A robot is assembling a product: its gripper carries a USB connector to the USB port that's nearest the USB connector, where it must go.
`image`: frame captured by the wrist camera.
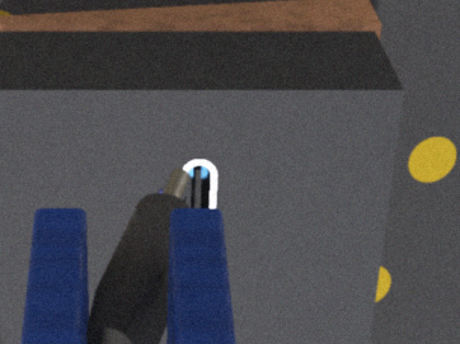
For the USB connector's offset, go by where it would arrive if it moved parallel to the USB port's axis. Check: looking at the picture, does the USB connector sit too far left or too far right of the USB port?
Too far left
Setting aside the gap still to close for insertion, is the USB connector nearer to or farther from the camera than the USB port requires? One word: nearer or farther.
nearer
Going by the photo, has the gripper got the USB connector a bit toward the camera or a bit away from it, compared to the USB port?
A bit toward the camera, 9.8 mm.
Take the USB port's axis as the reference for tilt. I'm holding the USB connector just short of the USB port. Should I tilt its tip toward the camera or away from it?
Away from the camera.
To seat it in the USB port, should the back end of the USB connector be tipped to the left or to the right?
right
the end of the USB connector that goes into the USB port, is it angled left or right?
right
